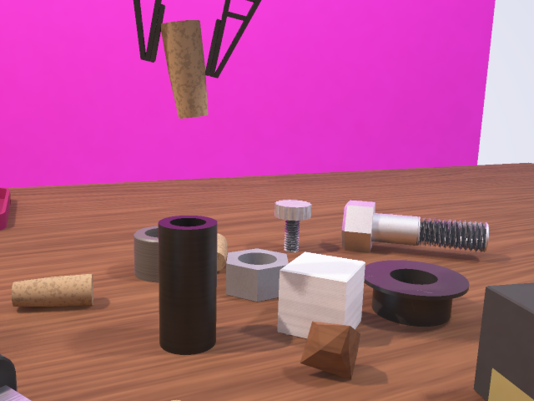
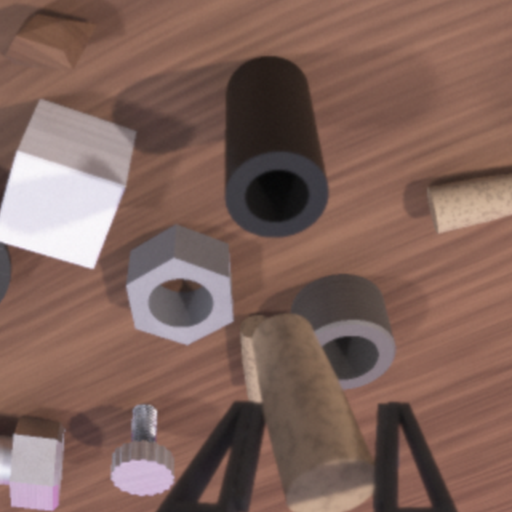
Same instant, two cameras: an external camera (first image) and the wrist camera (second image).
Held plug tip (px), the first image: (193, 116)
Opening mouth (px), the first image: (188, 222)
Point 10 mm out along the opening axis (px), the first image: (188, 197)
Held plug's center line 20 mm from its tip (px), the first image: (185, 63)
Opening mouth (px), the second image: (277, 196)
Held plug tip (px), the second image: (282, 337)
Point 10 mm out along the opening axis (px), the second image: (279, 223)
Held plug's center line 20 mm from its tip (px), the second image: (308, 418)
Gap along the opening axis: 41.7 mm
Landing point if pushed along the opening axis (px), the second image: (269, 205)
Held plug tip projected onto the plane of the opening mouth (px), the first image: (193, 220)

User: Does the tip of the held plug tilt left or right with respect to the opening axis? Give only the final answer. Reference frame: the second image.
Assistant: Left

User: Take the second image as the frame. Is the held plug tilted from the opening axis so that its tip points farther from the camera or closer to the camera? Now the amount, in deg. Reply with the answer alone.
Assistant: 1.3 degrees farther

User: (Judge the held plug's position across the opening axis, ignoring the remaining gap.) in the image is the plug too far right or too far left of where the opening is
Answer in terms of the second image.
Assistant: too far left

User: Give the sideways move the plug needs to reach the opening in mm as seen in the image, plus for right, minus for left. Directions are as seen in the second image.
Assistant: +1.9 mm

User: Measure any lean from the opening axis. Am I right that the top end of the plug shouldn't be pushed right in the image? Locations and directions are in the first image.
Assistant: No

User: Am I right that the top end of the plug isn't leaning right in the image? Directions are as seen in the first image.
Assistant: Yes
